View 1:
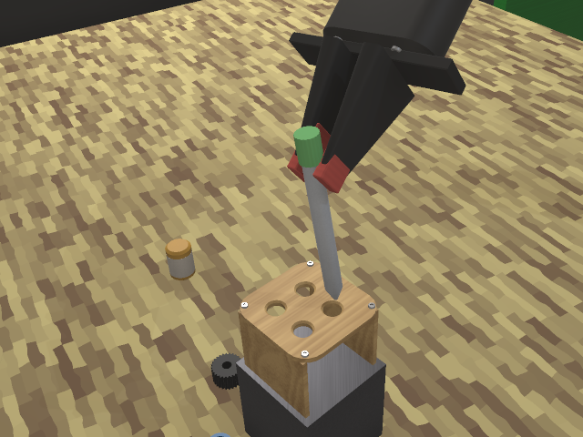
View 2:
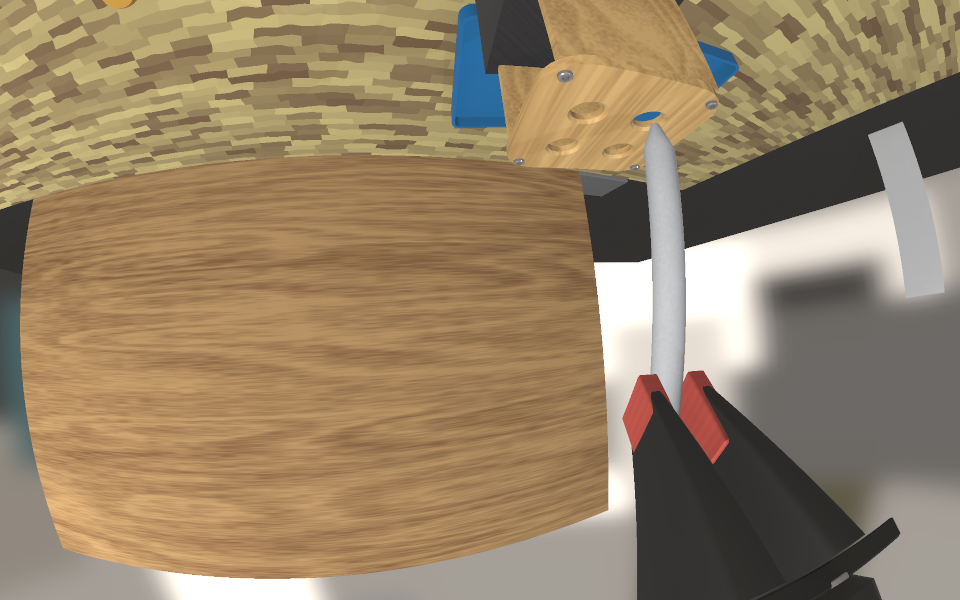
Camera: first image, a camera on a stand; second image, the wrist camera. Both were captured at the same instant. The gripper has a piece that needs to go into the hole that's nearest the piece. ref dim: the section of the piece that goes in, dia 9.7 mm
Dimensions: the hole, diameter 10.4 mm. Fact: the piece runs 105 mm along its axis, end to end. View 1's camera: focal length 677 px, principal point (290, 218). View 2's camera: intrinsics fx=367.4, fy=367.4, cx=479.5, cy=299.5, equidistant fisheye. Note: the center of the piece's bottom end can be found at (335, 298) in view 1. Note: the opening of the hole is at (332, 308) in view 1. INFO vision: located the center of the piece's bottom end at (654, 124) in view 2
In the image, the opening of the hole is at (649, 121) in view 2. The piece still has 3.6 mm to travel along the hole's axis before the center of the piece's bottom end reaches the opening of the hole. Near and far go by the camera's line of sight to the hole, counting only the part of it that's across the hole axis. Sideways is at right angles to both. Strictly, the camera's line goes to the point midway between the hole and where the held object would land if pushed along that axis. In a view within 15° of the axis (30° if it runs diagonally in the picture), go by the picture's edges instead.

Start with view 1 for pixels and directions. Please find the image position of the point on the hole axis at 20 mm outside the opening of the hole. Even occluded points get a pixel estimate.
(331, 281)
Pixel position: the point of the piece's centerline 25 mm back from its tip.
(329, 264)
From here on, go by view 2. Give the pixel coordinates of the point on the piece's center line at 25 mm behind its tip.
(664, 202)
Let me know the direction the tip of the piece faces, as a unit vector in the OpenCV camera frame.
[0.00, -1.00, 0.00]
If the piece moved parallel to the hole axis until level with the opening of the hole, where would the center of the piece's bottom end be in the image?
(651, 114)
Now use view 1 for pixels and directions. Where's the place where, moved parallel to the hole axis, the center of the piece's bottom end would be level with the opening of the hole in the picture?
(335, 303)
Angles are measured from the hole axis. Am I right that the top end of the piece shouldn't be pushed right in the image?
No
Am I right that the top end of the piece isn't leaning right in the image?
Yes
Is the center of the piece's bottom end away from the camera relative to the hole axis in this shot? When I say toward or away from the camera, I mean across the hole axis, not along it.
Yes
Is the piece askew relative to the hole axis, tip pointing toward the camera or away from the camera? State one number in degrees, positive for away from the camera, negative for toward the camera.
1
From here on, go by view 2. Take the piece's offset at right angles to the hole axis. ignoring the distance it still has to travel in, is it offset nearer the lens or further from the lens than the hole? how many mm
nearer the lens, 4.2 mm
